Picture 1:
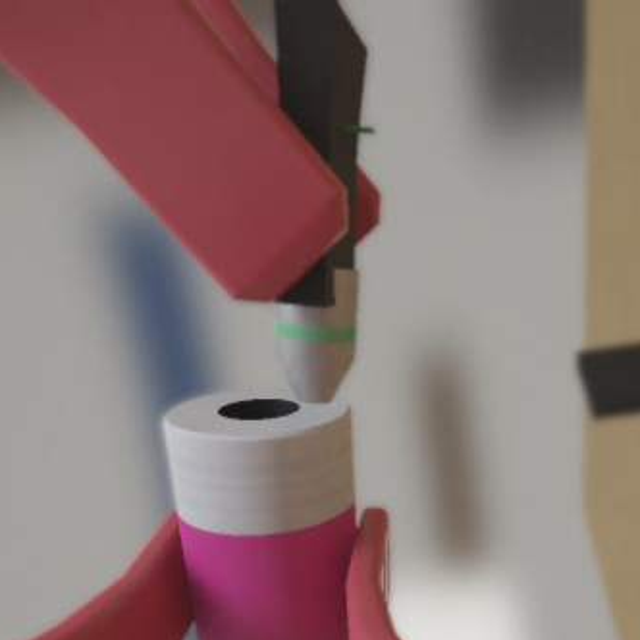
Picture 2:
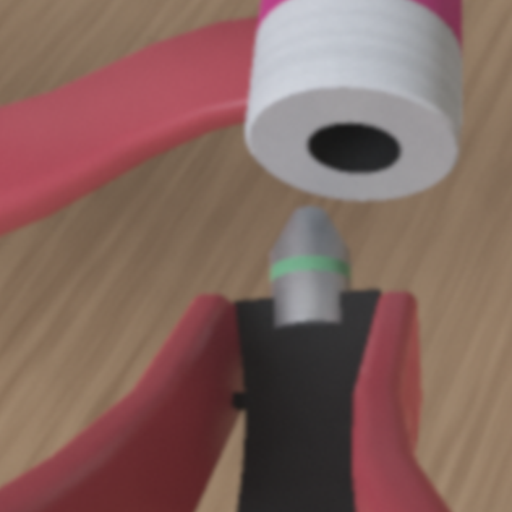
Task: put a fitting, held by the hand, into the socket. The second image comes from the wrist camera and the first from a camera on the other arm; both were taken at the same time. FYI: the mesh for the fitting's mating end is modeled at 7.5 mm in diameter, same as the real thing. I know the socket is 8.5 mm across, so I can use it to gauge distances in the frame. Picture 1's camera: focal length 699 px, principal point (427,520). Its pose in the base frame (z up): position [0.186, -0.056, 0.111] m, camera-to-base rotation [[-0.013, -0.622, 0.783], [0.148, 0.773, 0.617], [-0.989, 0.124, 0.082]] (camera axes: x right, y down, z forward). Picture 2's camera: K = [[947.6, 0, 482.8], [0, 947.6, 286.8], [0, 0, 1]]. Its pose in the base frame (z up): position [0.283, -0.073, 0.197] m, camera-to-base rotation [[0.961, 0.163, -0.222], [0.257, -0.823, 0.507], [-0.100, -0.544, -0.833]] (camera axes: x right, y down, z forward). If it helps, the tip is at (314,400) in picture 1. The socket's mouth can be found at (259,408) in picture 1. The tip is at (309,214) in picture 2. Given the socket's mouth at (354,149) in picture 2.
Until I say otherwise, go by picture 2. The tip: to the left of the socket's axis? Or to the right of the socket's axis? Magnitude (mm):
left, 3.6 mm
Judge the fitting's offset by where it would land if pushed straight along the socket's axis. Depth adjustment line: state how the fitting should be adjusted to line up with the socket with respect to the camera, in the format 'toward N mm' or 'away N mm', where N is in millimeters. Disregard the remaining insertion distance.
toward 8.3 mm
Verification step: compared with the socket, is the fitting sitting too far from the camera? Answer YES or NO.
YES
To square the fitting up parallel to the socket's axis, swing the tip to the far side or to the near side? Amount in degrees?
far side, 4°
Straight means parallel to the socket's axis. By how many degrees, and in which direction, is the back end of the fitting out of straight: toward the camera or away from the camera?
4°, away from the camera
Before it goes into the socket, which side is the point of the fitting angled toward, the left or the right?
It's angled toward the left.
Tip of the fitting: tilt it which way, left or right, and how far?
5° to the right
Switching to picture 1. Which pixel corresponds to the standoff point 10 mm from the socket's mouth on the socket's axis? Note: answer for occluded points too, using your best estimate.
(249,310)
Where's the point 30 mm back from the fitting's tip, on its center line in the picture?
(325,30)
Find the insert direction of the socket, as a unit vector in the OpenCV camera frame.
[0.00, 0.91, 0.41]
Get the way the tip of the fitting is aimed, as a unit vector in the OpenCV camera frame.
[-0.09, 0.93, 0.35]
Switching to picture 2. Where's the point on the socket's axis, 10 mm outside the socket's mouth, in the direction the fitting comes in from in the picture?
(348,248)
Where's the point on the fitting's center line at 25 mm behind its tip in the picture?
(315,474)
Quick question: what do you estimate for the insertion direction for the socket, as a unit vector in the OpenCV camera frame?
[0.00, -0.91, 0.42]
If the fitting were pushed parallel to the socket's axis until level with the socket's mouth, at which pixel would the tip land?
(311,191)
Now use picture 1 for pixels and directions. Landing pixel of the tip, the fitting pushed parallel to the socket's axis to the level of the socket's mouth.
(316,425)
